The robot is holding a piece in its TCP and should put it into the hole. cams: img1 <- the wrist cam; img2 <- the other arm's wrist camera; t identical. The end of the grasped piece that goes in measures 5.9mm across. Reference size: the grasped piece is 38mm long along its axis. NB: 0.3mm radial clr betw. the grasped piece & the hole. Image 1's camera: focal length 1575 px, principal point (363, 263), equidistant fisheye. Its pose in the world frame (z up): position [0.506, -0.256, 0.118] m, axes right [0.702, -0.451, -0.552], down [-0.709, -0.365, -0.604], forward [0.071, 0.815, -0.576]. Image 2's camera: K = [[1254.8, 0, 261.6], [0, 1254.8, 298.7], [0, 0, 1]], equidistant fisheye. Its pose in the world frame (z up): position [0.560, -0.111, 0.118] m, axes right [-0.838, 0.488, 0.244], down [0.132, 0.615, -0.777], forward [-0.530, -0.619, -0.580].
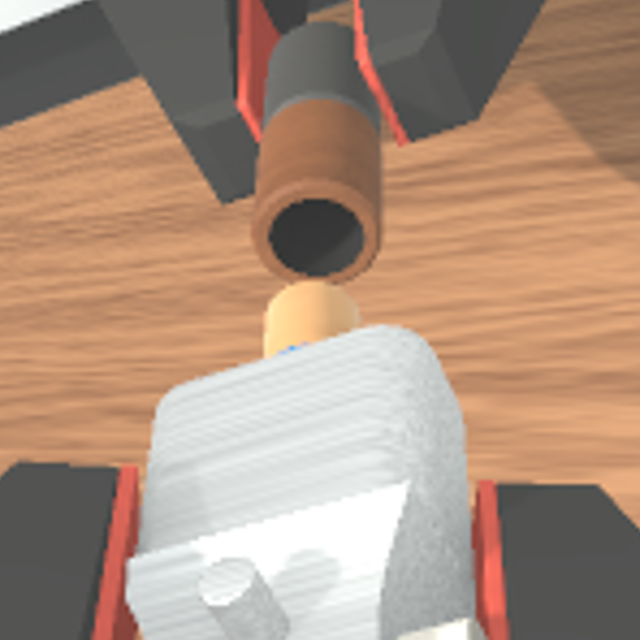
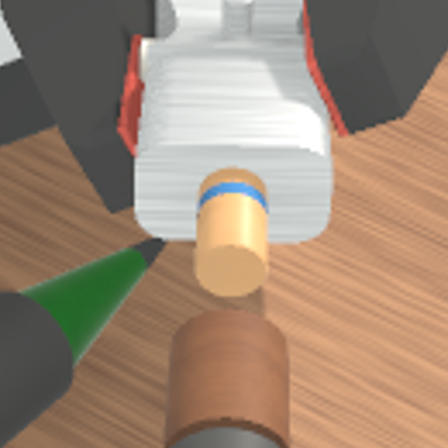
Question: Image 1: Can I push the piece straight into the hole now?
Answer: Yes. It's lined up and straight, so push it straight in.
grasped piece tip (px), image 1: (313, 316)
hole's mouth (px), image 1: (316, 238)
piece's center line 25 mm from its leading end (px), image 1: (301, 617)
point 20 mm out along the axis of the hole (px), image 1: (308, 439)
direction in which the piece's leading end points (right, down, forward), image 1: [0.00, -0.59, 0.81]
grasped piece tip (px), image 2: (231, 271)
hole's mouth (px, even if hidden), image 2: (229, 348)
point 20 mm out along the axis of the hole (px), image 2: (233, 184)
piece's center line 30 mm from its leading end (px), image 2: (235, 68)
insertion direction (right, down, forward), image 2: [0.00, 0.68, -0.73]
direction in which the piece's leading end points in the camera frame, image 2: [0.00, 0.69, -0.73]
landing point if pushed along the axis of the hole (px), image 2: (229, 348)
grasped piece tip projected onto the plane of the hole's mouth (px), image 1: (316, 237)

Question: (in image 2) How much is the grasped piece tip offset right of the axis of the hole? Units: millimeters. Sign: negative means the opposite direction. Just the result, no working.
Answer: 0.0

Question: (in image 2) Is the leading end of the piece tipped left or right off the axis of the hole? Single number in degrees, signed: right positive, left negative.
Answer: 0
